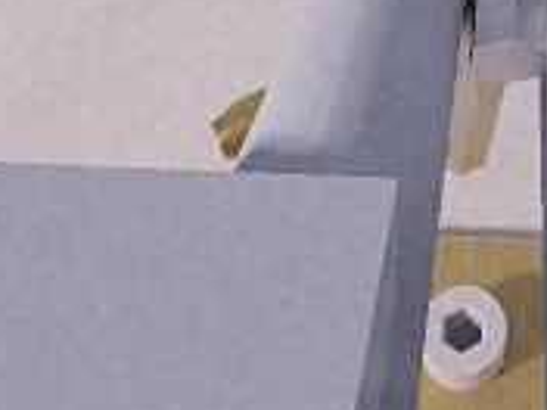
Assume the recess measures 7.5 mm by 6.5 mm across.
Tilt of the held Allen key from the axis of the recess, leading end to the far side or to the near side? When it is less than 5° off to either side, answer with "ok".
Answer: ok

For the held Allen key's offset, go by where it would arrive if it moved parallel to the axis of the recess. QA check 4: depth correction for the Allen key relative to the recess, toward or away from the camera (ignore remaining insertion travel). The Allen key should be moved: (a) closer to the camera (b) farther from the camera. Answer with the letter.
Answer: b

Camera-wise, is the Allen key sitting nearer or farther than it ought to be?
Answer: nearer

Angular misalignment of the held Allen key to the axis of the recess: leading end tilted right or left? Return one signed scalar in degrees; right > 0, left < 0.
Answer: -6

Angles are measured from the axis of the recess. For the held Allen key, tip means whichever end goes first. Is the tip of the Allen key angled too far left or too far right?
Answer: Too far left
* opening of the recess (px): (463, 328)
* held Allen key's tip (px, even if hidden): (460, 151)
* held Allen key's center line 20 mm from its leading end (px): (480, 64)
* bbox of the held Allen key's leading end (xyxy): [439, 131, 482, 172]
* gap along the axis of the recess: 68.5 mm
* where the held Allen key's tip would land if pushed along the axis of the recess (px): (461, 338)
